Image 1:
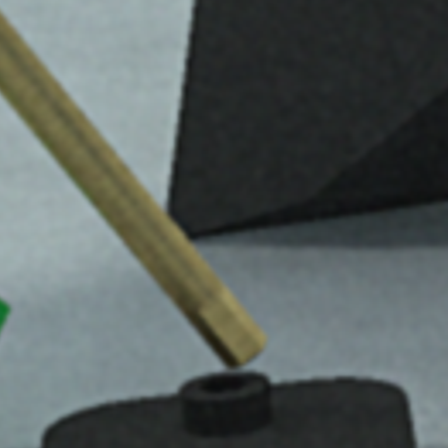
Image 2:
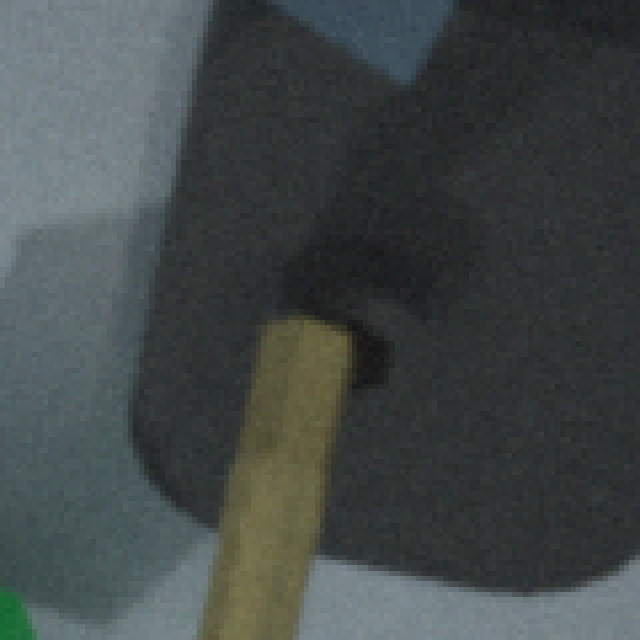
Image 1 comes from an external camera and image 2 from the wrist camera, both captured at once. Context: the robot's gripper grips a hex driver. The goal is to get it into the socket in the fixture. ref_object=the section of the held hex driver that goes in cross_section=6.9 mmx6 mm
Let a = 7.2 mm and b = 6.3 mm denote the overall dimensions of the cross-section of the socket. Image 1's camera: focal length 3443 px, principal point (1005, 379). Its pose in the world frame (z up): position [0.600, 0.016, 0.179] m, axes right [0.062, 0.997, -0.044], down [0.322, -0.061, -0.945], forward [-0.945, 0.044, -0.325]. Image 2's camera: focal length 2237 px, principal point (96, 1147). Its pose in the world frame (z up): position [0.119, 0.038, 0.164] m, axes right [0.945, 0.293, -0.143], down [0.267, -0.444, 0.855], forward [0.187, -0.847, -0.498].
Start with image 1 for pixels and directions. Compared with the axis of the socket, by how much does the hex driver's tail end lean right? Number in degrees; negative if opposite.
-31
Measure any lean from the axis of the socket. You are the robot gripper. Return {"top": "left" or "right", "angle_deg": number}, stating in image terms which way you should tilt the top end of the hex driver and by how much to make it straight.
{"top": "right", "angle_deg": 31}
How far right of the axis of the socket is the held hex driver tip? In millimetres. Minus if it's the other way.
3.9
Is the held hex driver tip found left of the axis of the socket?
No
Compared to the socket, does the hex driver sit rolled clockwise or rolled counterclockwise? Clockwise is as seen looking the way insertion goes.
Counterclockwise
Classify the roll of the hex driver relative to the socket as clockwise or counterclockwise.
Counterclockwise
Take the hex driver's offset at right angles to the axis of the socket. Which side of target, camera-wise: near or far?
Far.
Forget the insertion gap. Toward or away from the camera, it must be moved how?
Toward the camera
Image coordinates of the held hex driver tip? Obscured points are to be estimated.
(249, 356)
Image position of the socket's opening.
(224, 385)
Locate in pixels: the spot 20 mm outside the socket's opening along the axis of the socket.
(206, 244)
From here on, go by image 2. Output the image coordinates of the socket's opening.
(347, 359)
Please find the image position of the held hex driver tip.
(311, 333)
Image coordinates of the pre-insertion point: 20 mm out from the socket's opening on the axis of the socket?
(321, 557)
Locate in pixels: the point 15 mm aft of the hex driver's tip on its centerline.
(266, 541)
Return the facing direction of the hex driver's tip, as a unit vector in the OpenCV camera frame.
[0.21, -0.98, -0.02]
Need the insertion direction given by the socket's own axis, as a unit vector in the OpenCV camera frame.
[0.14, -0.86, 0.50]
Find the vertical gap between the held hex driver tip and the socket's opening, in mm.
2.7
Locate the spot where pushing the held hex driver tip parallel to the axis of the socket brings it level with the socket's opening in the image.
(314, 307)
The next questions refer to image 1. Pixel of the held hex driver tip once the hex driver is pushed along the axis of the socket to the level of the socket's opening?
(252, 374)
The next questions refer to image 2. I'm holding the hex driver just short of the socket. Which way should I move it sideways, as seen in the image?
Right.
